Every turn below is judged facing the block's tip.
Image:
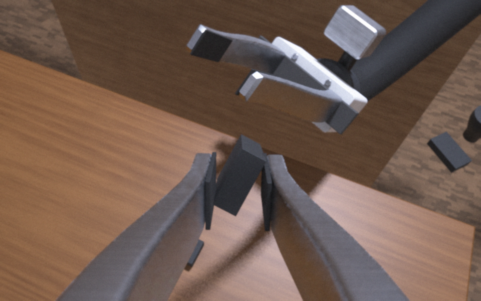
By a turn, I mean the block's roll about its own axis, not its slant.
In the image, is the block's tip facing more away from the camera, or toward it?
Away
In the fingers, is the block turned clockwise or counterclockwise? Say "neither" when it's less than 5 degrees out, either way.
Counterclockwise
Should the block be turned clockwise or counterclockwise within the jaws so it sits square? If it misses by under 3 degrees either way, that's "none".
Clockwise
